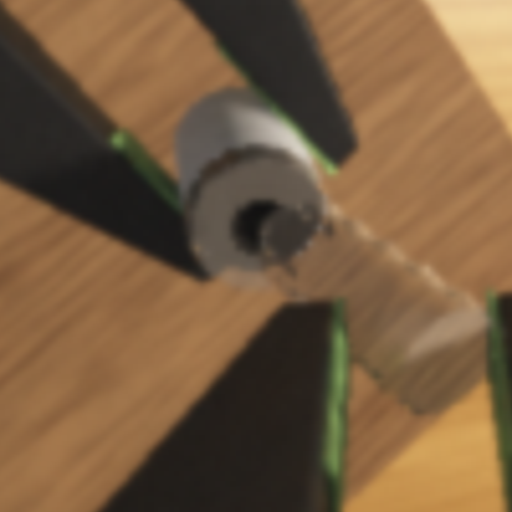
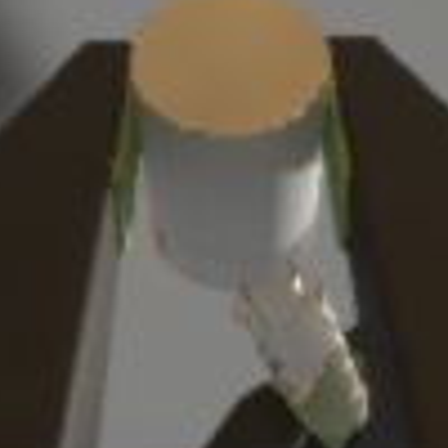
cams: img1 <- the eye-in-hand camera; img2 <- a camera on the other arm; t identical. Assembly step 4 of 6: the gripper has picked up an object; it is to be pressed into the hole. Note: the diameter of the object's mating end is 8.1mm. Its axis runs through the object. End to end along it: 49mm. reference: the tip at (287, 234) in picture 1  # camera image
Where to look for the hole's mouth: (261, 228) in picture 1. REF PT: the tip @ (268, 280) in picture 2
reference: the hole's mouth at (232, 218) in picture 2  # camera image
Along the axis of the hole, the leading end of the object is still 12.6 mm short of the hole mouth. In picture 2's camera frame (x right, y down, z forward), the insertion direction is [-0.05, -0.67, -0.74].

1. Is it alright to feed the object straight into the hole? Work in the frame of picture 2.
No. Tilt the object's rear end 14° to the left, pivoting on its tip. Shift the object 5.0 mm to the left and 2.1 mm further from the camera. Then slide it straight in.
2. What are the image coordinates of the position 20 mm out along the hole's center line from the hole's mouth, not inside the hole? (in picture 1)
(280, 292)
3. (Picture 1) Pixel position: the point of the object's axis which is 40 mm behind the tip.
(409, 331)
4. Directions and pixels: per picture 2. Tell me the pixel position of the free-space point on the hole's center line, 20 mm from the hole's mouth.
(233, 290)
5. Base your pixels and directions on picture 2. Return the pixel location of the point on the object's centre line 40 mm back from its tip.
(322, 389)
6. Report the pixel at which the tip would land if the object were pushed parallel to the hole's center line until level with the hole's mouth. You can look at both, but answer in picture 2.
(269, 233)
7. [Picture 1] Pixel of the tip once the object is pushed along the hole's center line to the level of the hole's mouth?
(275, 196)
